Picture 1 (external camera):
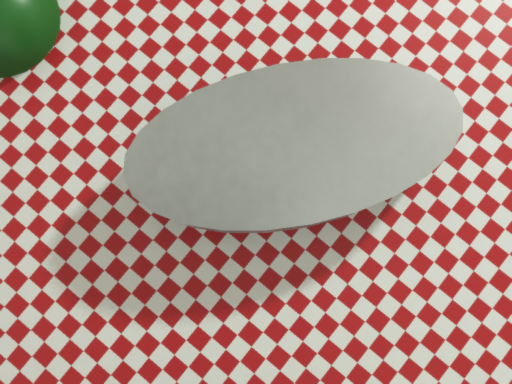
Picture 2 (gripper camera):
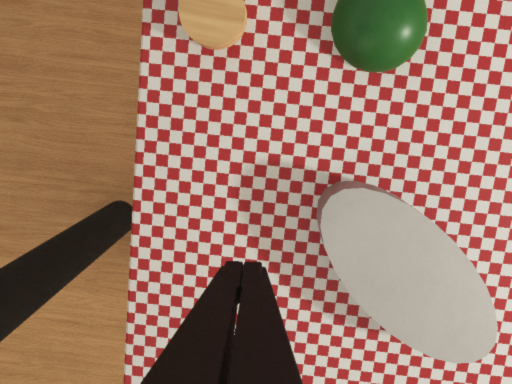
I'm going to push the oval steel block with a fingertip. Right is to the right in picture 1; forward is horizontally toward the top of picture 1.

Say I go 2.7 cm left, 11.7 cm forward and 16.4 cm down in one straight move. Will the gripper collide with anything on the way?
No
